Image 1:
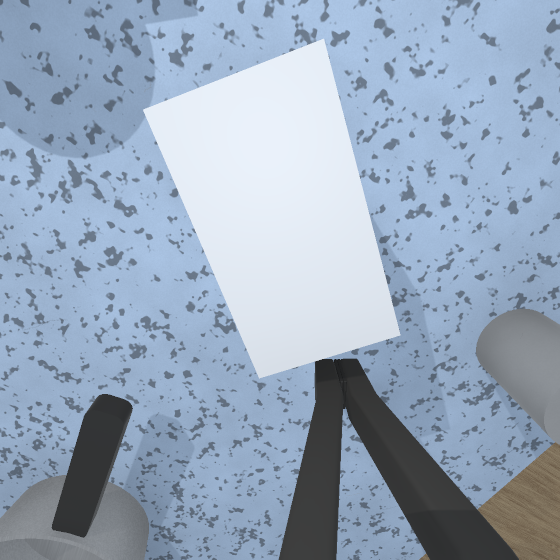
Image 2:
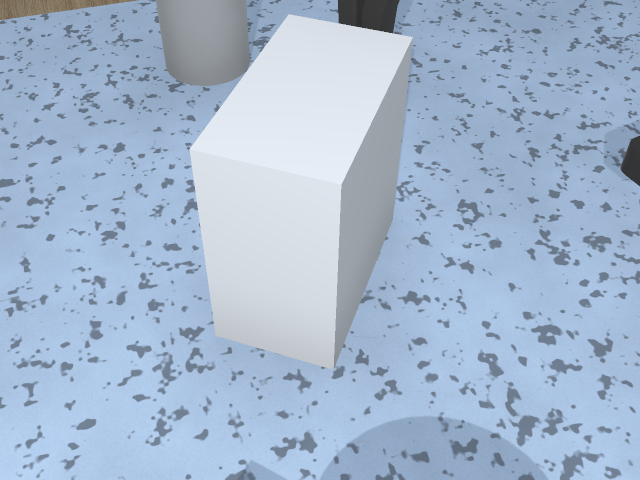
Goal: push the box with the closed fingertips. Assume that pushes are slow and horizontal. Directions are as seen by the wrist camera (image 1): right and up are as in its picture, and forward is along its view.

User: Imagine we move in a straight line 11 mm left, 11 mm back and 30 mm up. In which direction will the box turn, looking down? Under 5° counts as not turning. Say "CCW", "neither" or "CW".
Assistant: neither

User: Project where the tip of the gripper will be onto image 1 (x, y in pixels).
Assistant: (313, 305)
